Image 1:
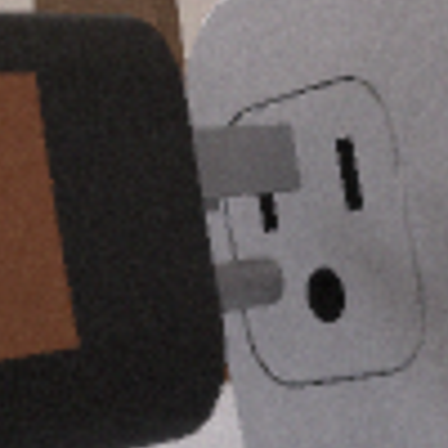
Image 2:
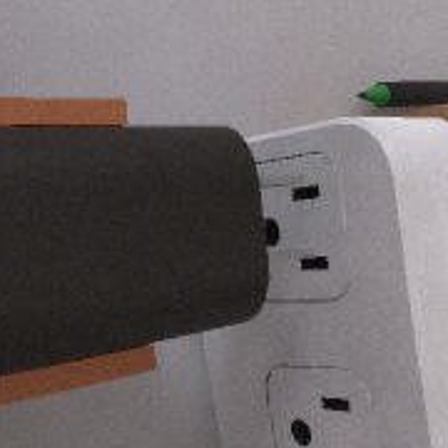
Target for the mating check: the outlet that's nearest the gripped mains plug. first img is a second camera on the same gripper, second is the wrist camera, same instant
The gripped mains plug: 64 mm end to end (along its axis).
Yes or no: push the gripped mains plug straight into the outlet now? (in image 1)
No. Shift the gripped mains plug 0.0021 m toward the bottom of the picture and 0.0026 m toward the viewer. Then guide it straight in.
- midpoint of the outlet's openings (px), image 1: (315, 236)
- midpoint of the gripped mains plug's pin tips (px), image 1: (261, 221)
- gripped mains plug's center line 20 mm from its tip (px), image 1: (97, 237)
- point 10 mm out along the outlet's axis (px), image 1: (239, 245)
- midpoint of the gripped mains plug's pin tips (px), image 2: (278, 218)
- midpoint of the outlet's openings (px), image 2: (290, 230)
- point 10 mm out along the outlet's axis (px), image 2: (249, 235)
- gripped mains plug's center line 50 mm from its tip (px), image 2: (24, 246)
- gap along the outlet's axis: 0.0047 m
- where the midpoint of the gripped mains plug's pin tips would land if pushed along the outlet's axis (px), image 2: (297, 216)
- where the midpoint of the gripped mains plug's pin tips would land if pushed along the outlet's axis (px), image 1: (295, 217)

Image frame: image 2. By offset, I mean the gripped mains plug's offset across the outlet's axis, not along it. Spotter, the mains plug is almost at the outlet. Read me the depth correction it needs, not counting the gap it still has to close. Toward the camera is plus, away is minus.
-2.3 mm

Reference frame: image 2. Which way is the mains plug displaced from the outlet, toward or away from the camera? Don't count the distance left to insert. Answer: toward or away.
toward
